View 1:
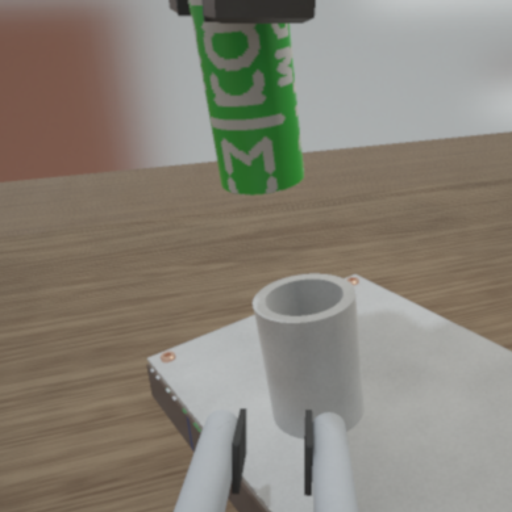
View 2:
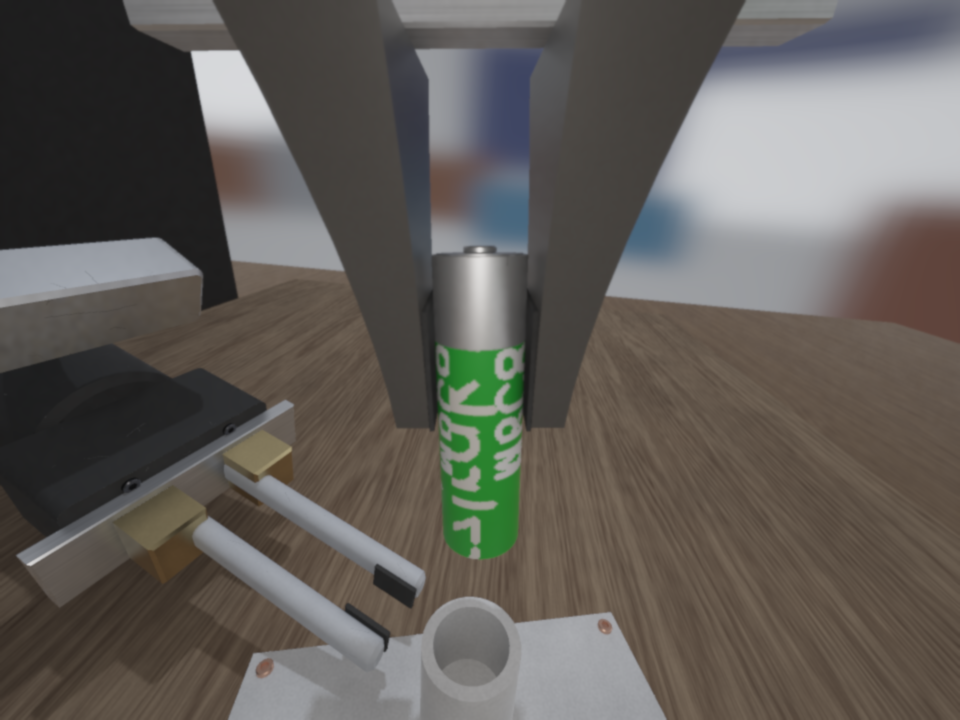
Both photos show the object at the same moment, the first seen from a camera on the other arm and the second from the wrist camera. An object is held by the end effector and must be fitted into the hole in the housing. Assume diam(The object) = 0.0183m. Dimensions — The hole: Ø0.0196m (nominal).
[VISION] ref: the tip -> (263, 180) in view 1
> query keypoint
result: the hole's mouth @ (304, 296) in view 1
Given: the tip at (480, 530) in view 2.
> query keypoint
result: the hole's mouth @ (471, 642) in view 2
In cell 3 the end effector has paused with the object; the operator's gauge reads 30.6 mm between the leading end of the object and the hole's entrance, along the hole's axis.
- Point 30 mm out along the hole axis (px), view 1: (288, 178)
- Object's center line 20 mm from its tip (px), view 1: (250, 85)
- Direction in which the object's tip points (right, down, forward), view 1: [0.09, 0.84, 0.53]
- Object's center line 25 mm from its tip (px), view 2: (480, 439)
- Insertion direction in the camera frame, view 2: [-0.06, 0.95, 0.32]
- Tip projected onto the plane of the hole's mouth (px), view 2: (473, 620)
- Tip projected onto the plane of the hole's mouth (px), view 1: (281, 302)
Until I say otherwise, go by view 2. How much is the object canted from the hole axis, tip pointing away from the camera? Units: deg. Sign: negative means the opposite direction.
0
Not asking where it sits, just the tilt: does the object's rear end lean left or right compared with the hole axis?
Left
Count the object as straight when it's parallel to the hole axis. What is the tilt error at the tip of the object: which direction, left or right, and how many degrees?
Right, 4°
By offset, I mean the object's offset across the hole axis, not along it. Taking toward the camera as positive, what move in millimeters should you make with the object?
6 mm
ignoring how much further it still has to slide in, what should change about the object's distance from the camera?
make it closer
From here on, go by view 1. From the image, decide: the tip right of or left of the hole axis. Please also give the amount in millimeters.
6 mm left
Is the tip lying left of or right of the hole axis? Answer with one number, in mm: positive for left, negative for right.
6
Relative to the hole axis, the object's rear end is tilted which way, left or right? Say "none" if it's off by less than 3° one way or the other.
none
